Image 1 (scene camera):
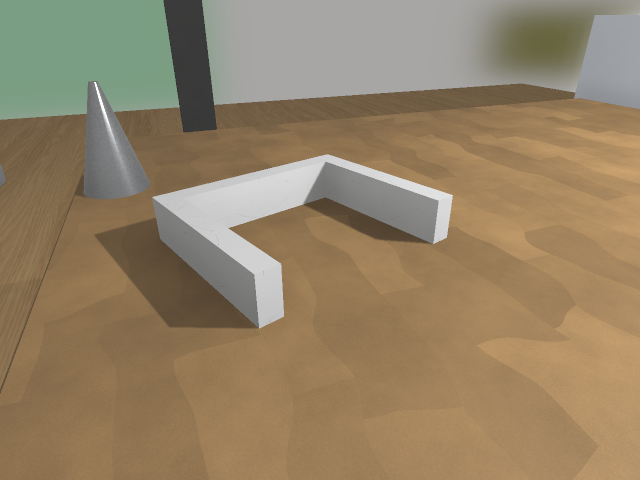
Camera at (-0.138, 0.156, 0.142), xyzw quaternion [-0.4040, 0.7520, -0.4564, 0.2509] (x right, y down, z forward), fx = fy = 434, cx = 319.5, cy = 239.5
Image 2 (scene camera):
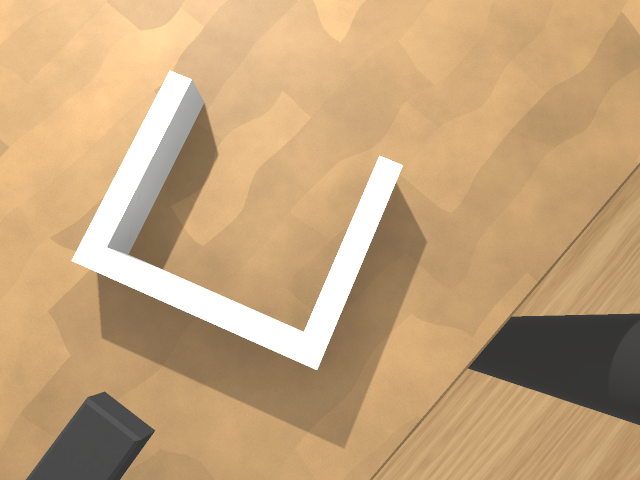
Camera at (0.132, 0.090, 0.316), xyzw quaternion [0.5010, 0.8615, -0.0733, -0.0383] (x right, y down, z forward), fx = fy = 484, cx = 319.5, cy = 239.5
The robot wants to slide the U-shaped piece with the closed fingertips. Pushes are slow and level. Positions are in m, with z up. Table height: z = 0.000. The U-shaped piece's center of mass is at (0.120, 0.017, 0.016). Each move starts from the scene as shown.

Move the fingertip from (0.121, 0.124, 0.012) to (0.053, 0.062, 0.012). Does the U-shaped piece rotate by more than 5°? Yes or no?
Yes

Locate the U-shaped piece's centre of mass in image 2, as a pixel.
(231, 245)

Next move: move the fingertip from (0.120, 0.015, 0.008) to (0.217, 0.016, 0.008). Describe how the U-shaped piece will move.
It slides along with almost no turn.

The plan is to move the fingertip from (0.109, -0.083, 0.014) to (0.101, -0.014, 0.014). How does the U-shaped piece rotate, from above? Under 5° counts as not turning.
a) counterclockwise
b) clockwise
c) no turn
b

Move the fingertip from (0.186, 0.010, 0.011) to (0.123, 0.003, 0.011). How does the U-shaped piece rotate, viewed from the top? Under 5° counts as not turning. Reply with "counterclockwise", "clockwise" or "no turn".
clockwise

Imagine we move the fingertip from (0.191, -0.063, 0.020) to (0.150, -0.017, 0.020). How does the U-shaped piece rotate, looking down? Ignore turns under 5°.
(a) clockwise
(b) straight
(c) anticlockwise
a

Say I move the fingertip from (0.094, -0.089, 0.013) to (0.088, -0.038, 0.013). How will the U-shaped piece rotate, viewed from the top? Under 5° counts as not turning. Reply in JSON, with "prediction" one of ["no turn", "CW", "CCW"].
{"prediction": "CW"}

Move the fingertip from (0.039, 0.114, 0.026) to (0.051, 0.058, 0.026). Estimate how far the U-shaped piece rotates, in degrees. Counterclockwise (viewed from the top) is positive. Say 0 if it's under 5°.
10
